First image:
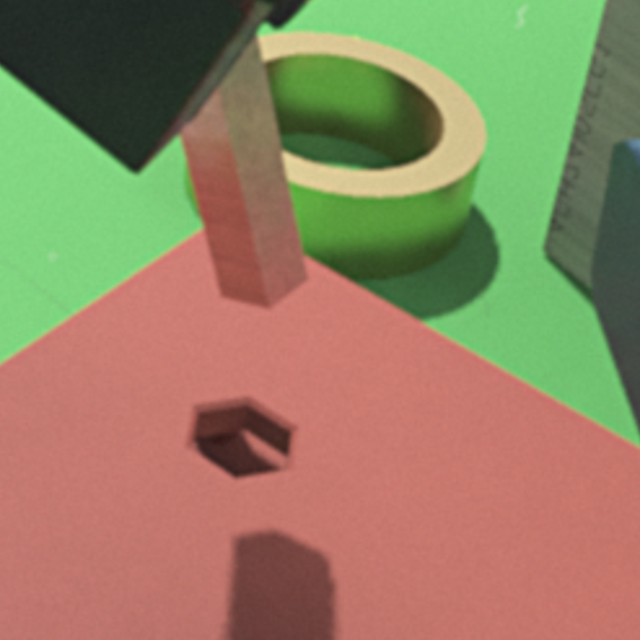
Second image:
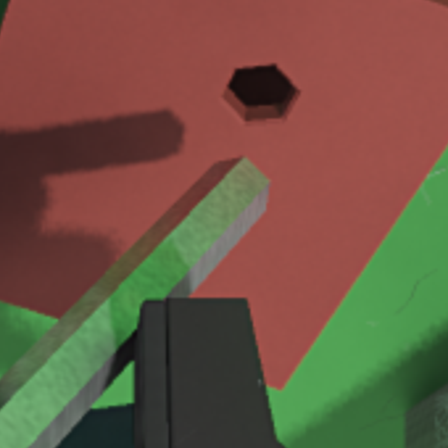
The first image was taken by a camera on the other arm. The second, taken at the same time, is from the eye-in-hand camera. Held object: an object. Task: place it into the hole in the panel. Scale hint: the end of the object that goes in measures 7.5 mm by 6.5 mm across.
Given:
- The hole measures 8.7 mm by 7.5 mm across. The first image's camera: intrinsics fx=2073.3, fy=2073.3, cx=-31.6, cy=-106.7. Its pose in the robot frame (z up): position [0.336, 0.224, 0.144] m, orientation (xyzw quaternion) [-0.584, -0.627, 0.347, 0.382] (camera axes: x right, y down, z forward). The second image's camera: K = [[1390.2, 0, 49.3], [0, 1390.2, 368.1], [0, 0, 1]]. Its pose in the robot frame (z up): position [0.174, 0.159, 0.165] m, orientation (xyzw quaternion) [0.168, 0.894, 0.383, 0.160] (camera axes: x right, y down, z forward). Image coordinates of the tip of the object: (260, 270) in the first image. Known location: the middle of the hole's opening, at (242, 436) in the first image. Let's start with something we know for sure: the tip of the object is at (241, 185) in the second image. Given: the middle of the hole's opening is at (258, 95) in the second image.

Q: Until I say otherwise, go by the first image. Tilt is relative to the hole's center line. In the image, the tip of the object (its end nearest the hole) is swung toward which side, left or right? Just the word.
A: right
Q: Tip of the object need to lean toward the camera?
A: Yes
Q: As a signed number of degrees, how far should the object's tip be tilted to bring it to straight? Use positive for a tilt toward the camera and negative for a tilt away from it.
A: +20°
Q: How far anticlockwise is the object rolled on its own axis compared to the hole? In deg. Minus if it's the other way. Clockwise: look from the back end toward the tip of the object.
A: 17
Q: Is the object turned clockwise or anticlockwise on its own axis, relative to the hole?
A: Anticlockwise
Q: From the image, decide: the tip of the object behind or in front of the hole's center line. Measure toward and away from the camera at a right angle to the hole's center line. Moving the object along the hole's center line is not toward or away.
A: In front
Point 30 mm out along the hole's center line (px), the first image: (299, 115)
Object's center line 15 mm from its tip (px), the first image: (231, 144)
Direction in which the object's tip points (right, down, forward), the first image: [0.23, 0.70, 0.68]
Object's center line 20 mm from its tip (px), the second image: (154, 277)
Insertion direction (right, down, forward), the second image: [0.16, -0.74, 0.66]
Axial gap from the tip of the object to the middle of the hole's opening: 16.6 mm
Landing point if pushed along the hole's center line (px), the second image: (251, 90)
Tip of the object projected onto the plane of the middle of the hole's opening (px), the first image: (230, 441)
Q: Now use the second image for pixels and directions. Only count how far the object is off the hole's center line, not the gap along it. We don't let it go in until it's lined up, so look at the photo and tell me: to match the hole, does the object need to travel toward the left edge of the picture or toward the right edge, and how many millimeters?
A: Toward the right edge, 0.9 mm
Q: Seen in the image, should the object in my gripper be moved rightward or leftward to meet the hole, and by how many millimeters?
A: Rightward, 0.9 mm
